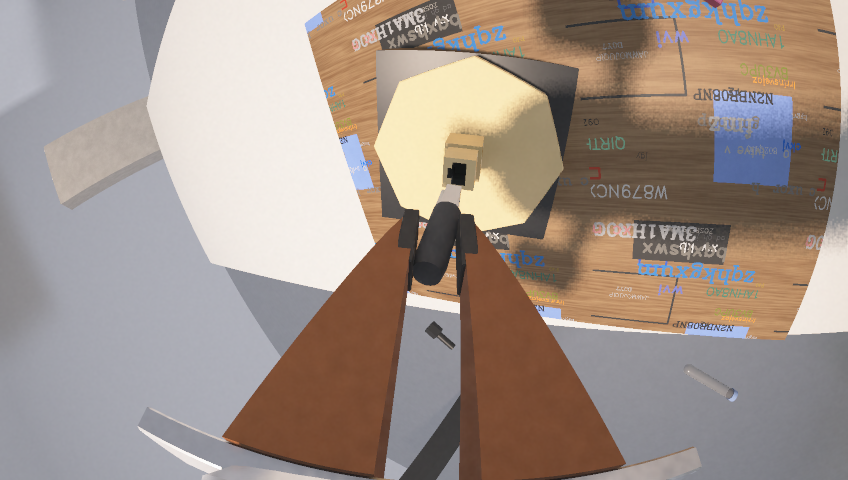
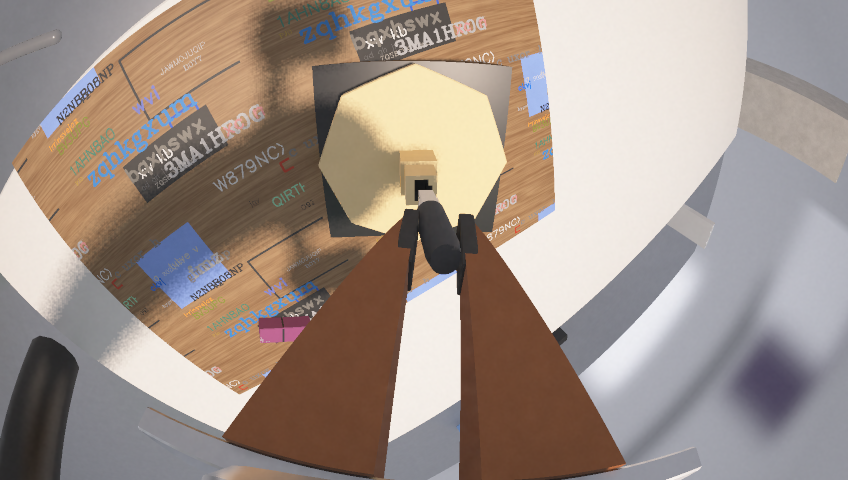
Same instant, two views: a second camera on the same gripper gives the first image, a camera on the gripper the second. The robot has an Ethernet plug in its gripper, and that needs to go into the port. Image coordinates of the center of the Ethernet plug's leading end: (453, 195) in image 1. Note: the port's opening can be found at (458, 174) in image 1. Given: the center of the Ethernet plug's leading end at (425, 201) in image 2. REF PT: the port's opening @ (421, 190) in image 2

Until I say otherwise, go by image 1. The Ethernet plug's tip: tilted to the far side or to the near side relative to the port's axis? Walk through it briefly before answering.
If it were straight, the Ethernet plug would be seen about 28° from end-on
It's seen about 34° from end-on
Its back end leans 34 - 28 = 6° to the far side, so its tip points to the near side
Answer: near side
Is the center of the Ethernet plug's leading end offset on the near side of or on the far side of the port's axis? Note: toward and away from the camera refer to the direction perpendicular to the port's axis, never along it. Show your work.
Image 1: tip at (453, 195), port at (458, 174)
Image 2: tip at (425, 201), port at (421, 190)
Let g be the gap along the axis, d the offset away from image 1's camera, and s the offset to the right in image 1
s ≈ 0.6 mm
In image 1 it looks 10.1 mm out along the axis: 0.41 g + 0.91 d = 10.1
In image 2 it looks 5.4 mm out along the axis: 0.43 g - 0.83 d - 0.36 s = 5.4
Solving: g = 18.4 mm, d = 2.8 mm
Answer: far side
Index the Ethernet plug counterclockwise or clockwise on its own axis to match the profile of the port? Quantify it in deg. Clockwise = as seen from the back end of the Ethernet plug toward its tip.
2 degrees counterclockwise
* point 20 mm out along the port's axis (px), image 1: (453, 191)
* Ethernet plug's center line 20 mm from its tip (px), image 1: (444, 221)
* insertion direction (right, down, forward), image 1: [0.22, -0.57, 0.79]
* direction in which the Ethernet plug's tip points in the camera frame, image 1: [0.25, -0.63, 0.73]
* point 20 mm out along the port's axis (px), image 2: (425, 208)
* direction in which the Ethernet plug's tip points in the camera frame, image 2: [-0.13, -0.48, 0.87]
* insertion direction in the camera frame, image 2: [-0.10, -0.55, 0.83]
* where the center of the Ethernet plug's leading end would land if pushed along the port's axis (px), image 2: (421, 185)
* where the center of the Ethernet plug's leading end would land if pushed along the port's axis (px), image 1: (458, 179)
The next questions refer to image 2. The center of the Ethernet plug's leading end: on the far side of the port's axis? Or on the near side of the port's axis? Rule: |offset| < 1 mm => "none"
near side
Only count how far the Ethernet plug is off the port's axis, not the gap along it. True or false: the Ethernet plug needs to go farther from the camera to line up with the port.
True
